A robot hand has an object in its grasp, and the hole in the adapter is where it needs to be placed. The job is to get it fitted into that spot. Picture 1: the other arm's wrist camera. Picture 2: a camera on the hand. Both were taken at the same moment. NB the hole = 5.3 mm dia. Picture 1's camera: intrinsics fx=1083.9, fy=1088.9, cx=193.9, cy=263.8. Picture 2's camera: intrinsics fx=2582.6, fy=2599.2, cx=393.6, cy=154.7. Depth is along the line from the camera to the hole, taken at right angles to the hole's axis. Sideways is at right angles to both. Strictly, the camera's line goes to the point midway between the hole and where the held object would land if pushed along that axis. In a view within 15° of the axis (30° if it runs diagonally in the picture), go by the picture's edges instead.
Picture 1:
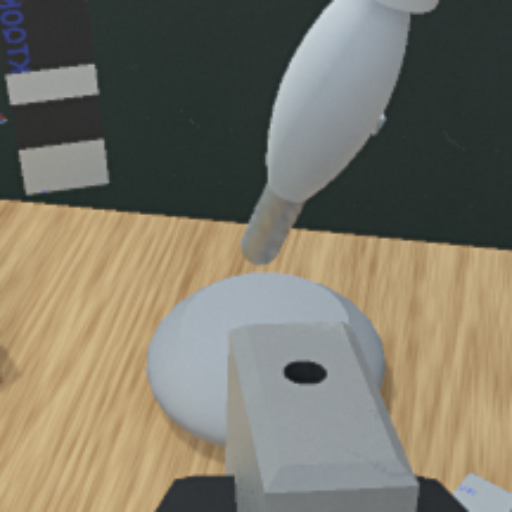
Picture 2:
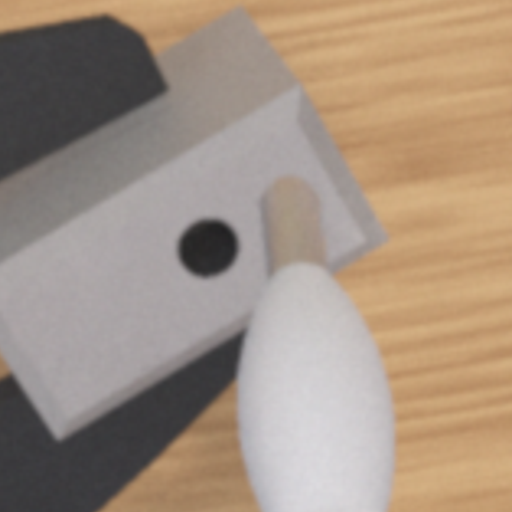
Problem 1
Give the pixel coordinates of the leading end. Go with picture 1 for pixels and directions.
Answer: (255, 255)
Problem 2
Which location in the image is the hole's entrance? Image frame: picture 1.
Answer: (305, 372)
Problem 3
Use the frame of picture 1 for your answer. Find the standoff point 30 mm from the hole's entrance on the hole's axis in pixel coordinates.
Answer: (320, 133)
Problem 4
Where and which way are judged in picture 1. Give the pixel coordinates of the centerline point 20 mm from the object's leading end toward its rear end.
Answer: (319, 124)
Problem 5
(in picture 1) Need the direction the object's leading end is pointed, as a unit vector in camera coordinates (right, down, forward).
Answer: [-0.31, 0.70, 0.65]
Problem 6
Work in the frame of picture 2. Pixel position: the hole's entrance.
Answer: (208, 248)
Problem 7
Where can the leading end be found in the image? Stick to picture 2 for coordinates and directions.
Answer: (288, 193)
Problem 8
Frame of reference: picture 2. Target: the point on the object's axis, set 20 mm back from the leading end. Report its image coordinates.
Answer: (310, 373)
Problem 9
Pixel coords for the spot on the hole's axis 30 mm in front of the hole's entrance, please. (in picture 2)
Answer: (281, 385)
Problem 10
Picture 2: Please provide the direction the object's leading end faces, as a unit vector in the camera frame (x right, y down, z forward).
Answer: [-0.11, -0.64, 0.76]
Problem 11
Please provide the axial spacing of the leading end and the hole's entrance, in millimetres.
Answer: 12
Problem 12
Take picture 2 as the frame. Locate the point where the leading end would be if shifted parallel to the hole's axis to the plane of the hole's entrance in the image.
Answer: (259, 148)
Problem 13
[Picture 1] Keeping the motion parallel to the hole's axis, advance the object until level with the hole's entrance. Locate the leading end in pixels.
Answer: (252, 339)
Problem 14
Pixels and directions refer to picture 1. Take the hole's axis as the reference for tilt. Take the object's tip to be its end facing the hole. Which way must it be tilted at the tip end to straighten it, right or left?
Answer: right
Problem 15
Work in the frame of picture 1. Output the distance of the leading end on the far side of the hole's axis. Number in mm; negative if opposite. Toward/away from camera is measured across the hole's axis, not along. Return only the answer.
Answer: +7
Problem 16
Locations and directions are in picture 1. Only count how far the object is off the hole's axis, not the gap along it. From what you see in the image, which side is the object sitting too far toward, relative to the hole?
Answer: The left
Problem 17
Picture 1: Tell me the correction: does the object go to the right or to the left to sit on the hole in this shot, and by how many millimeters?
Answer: To the right, 7 millimeters
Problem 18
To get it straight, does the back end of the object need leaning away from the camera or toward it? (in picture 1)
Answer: Away from the camera
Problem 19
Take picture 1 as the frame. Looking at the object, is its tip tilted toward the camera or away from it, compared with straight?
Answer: away
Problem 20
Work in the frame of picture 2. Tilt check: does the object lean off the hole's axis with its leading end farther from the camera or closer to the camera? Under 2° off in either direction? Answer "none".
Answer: closer
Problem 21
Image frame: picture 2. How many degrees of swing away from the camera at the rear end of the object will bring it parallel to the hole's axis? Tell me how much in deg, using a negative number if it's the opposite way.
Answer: -16.8
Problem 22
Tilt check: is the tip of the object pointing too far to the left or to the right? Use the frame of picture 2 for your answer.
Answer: right
